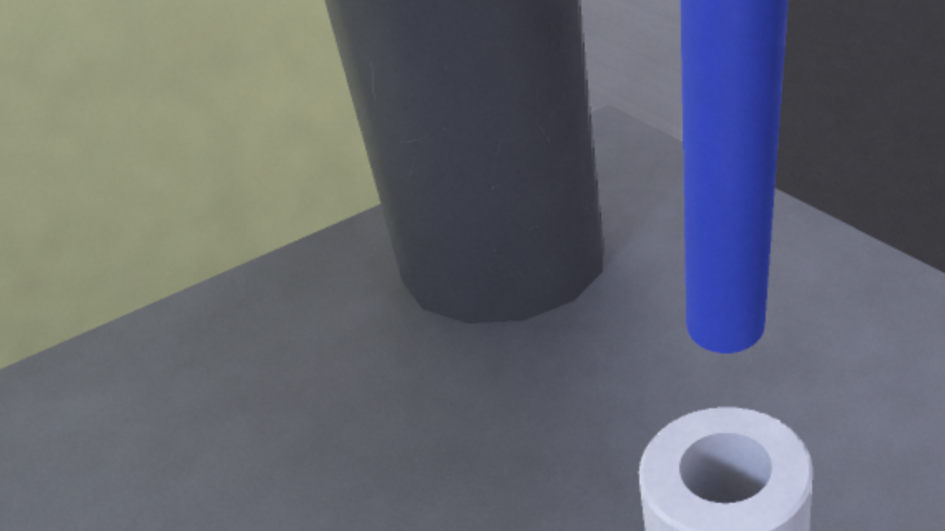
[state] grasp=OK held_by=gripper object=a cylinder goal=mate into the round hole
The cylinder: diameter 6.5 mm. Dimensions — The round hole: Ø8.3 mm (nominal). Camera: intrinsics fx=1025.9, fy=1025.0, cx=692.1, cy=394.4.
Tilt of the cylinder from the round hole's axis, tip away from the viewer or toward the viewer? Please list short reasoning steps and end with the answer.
If it were straight, the cylinder would be seen about 49° from end-on
It's seen about 42° from end-on
Its tail end leans 49 - 42 = 7° toward the viewer, so its tip points away from the viewer
So: Away
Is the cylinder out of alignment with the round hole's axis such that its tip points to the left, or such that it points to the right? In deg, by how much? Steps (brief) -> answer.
Tip at [725, 323]
20 mm back along its center line: [730, 124]
If it were straight, that would be at [720, 105]
The difference has a component of 9.5 px to the right
At about 14.71 px/mm, that's 9.5 / 14.71 = 0.6 mm
Its tail end leans asin(0.6 / 20) = 2° that way, so its tip points to the left
So: 2 degrees left
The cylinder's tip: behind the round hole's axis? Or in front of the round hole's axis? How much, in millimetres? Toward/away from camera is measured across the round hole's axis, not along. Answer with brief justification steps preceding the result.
Tip at [725, 323], round hole at [725, 466]
Gap along the axis ≈ 13.9 mm
Pushed straight in, it lands at [728, 436]
Its miss has a component of 30.4 px away from the viewer
Scale that way ≈ 8.24 px/mm
Offset = 30.4 / 8.24 = 3.7 mm
So: 3.7 mm behind
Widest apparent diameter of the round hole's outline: 92 px
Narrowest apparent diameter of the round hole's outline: 70 px
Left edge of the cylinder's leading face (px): [686, 323]
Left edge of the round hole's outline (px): [679, 467]
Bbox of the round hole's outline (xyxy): [679, 432, 771, 503]
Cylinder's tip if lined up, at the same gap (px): [722, 353]
